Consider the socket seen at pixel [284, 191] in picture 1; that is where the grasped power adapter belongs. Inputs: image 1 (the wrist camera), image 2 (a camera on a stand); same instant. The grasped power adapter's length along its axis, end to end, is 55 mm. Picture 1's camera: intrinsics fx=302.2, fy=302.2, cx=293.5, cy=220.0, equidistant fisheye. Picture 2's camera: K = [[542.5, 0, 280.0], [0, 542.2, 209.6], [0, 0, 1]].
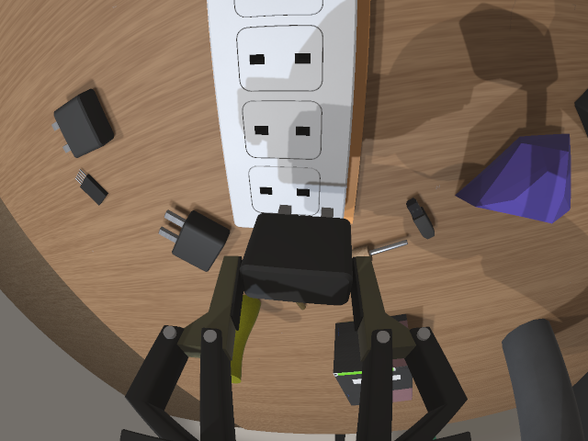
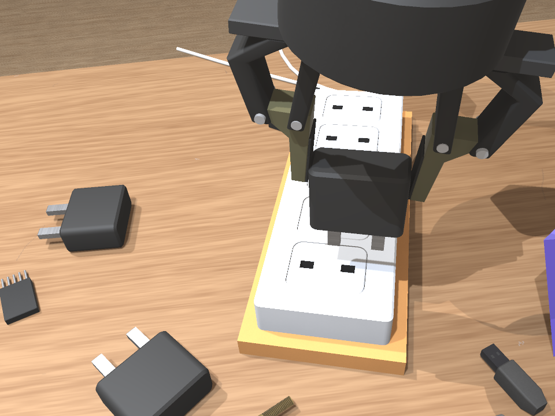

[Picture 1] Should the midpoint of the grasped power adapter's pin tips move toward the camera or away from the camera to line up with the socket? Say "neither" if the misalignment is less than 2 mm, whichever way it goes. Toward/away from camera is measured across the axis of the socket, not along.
Away

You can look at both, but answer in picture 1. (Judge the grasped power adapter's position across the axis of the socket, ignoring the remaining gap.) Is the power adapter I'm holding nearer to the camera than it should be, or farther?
It's nearer than it should be.

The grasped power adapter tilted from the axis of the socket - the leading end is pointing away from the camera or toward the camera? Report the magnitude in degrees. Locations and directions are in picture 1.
0 deg

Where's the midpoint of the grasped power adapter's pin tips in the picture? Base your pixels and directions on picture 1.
[306, 208]

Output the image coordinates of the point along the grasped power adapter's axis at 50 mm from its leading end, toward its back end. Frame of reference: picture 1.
[296, 280]

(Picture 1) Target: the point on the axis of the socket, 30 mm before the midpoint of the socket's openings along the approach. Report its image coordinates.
[276, 223]

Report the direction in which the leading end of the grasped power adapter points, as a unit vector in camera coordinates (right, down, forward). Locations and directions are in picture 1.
[0.12, -0.61, 0.78]

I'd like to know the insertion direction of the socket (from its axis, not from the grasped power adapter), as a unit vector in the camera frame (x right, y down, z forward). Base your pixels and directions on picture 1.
[0.12, -0.61, 0.78]

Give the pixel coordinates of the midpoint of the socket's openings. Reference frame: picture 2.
[327, 266]

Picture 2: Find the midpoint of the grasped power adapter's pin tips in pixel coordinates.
[355, 245]

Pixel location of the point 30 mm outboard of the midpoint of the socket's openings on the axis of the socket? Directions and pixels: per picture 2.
[327, 227]

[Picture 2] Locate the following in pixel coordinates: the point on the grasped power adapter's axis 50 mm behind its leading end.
[359, 170]

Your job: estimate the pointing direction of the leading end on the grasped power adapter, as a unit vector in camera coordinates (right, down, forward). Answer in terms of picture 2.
[0.06, 0.72, 0.69]

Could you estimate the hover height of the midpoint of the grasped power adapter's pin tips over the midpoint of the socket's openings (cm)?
1.8 cm

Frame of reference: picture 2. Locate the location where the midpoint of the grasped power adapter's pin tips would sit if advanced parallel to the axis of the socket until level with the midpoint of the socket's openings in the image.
[354, 267]

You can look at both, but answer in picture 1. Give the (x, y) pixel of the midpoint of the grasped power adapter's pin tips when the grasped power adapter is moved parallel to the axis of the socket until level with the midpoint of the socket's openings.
[309, 191]

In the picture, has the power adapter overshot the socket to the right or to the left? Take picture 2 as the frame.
It has overshot to the right.

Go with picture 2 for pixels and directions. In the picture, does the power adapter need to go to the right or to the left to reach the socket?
It needs to go to the left.
